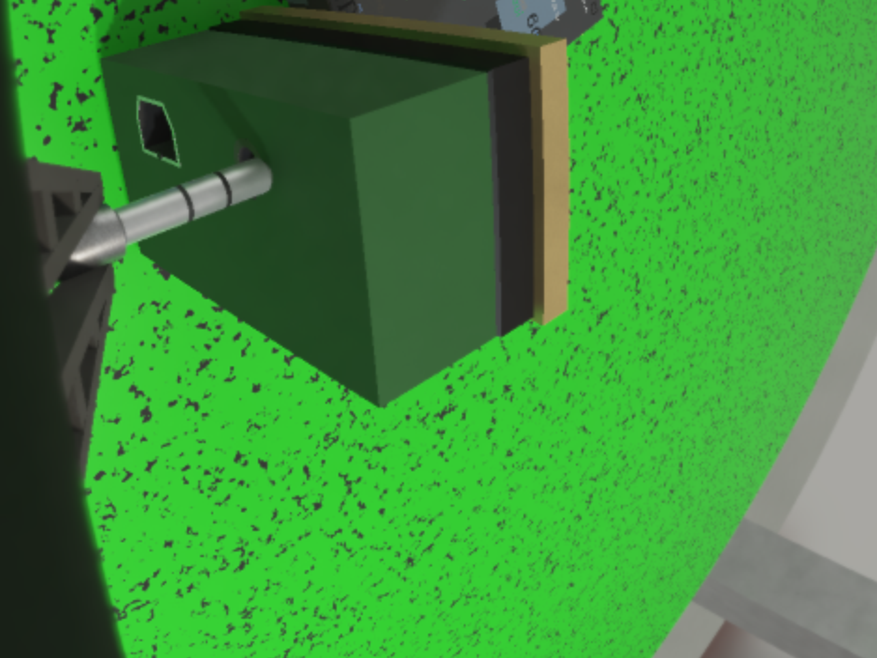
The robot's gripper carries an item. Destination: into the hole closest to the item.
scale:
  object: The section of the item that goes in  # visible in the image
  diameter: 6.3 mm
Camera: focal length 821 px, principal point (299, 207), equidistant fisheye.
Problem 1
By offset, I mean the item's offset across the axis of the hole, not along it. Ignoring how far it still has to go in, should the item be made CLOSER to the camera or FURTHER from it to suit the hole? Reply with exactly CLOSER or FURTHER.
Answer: FURTHER
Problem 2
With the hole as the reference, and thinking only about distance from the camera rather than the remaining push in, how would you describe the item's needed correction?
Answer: Further from the camera
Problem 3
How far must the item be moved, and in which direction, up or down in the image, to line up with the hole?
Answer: 3 mm up
